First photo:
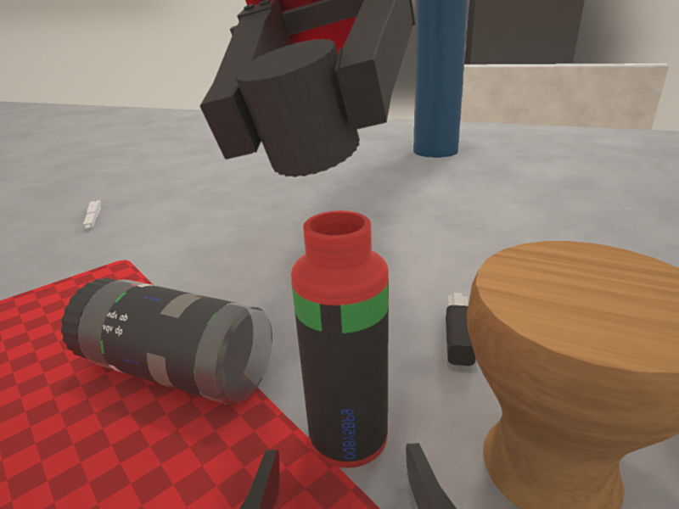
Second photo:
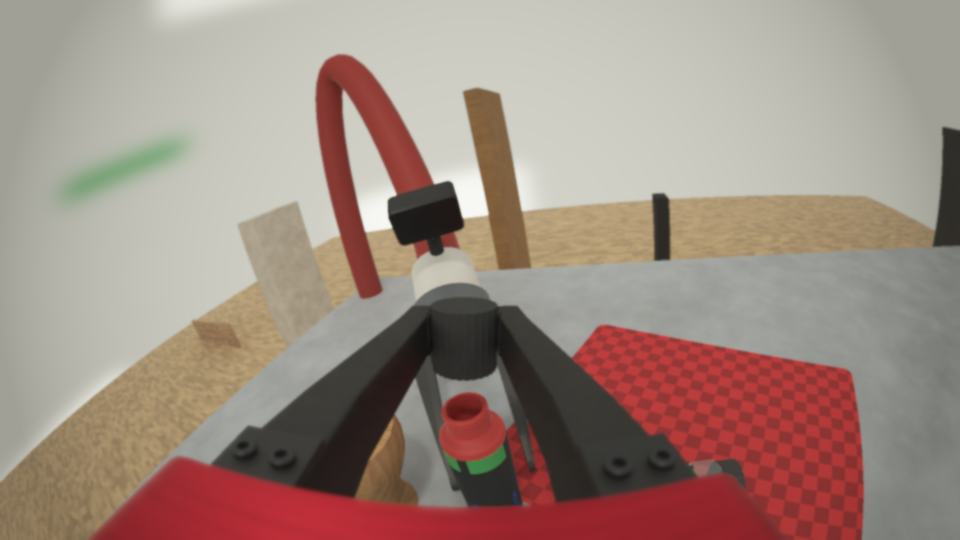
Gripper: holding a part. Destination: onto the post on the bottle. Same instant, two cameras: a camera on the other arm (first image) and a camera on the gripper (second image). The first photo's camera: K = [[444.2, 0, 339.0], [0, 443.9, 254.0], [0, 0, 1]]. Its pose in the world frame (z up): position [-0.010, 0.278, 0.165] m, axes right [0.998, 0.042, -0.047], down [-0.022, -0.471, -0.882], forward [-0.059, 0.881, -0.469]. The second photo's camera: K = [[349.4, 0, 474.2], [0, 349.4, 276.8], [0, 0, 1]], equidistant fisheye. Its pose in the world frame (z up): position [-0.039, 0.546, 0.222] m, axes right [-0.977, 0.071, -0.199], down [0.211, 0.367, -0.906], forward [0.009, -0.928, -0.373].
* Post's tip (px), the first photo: x=337, y=223
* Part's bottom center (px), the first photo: x=315, y=152
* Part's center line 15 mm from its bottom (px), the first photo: x=300, y=107
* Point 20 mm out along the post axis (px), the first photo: x=333, y=166
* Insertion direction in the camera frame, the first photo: [0.05, 0.88, 0.47]
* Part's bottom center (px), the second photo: x=464, y=366
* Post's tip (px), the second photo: x=464, y=407
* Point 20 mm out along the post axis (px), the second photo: x=454, y=376
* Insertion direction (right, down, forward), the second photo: [0.20, 0.91, 0.37]
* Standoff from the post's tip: 24.7 mm
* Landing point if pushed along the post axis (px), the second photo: x=475, y=405
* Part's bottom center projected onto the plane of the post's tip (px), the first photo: x=320, y=223
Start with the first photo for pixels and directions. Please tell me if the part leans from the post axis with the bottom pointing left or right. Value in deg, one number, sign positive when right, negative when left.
+13
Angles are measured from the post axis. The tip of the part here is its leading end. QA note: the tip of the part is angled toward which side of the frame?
Right
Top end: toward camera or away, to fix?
away
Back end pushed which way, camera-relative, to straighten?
Away from the camera.
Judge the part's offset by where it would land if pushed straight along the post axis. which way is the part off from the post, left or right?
left
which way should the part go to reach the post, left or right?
right
